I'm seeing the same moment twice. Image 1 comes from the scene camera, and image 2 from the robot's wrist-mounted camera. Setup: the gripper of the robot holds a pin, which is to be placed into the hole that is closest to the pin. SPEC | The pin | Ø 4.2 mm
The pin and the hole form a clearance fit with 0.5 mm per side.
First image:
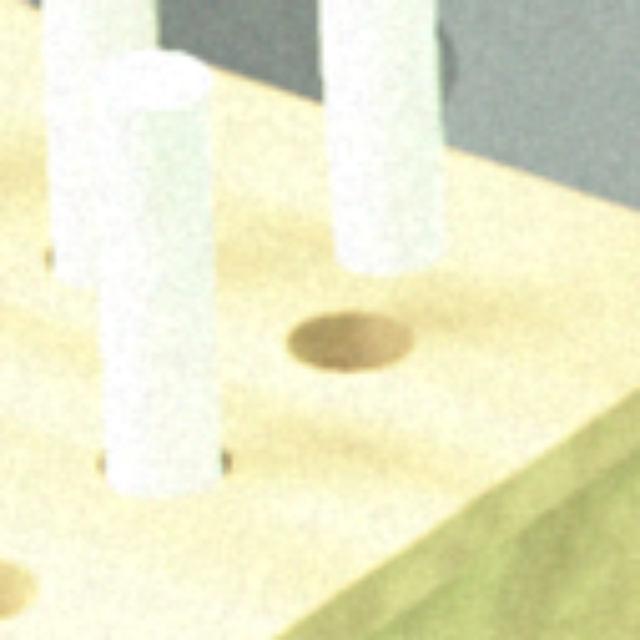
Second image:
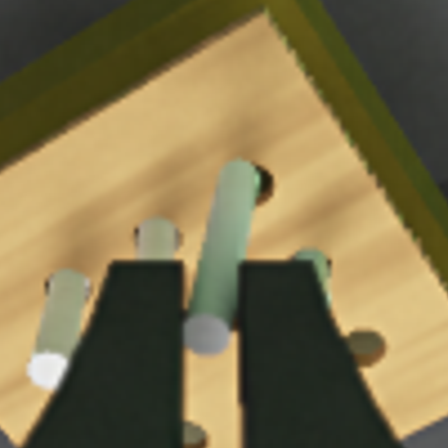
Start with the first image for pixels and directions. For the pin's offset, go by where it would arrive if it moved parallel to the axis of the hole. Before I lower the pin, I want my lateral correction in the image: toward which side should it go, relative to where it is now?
The left.
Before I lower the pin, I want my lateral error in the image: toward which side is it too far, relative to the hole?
The right.
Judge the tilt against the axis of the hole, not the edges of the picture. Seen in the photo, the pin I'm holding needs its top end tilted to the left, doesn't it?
No
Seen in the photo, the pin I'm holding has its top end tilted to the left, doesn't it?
Yes
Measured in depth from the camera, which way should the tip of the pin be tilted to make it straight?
Away from the camera
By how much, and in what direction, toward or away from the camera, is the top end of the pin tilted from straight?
4° away from the camera
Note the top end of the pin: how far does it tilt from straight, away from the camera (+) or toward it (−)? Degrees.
4°
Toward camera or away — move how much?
1.9 mm toward the camera.
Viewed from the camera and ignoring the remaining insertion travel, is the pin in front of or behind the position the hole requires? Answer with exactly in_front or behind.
behind
